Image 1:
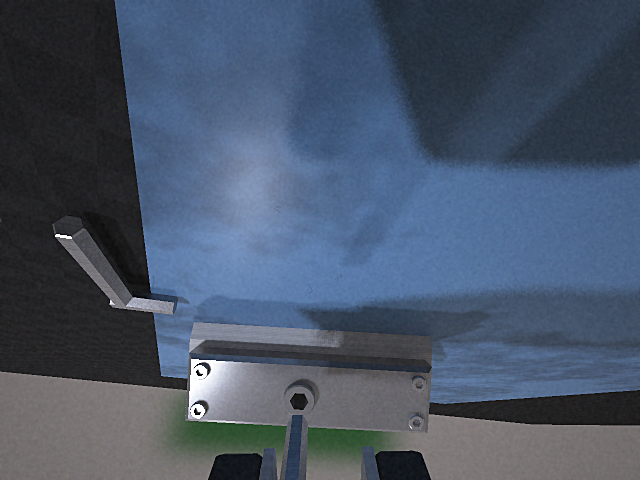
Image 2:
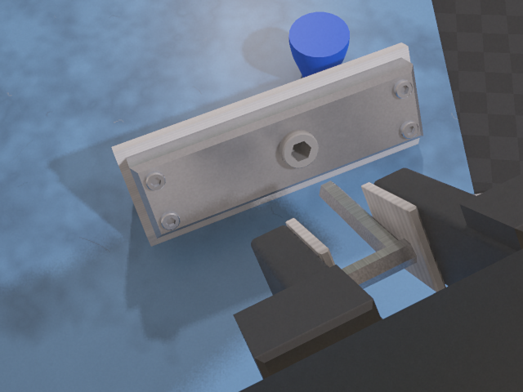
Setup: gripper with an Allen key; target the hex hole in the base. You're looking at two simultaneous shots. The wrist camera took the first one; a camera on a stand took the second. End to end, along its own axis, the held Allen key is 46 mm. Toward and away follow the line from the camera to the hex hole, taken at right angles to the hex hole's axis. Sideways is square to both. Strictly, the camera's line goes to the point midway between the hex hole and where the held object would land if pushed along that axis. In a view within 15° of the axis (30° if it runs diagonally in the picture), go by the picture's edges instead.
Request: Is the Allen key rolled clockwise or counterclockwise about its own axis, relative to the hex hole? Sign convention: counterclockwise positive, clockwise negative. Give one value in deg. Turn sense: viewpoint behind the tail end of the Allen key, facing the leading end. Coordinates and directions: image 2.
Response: 4

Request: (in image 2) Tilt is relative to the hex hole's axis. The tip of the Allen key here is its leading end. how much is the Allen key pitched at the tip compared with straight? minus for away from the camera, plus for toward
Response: -5°

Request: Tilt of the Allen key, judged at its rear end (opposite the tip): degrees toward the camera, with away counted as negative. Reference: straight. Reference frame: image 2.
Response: 5°

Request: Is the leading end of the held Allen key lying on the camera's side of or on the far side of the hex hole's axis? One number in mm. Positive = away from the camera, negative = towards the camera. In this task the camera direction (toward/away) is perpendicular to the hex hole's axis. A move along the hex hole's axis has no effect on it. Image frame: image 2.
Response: 3.2

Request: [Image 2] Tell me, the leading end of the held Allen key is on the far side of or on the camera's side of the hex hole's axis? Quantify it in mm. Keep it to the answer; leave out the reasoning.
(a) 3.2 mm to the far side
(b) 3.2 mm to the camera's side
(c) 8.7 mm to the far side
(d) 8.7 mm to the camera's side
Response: a

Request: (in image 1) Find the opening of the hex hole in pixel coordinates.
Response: (299,401)

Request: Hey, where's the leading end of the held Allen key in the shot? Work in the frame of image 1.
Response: (297,422)

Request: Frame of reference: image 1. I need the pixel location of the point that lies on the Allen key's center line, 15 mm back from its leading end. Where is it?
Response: (294,462)

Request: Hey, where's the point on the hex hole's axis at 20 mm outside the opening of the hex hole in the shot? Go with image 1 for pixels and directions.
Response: (296,435)

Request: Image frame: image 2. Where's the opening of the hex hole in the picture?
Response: (301,151)

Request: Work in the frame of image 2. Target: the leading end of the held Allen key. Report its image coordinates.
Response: (328,190)

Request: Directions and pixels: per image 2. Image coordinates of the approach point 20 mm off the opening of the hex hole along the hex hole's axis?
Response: (326,179)

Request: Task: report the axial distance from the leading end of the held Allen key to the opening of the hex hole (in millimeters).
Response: 19.8 mm

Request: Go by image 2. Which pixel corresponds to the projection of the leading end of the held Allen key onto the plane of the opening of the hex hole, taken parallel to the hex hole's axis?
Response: (302,162)

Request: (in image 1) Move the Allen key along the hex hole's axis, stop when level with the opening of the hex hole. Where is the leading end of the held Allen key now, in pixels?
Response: (300,391)
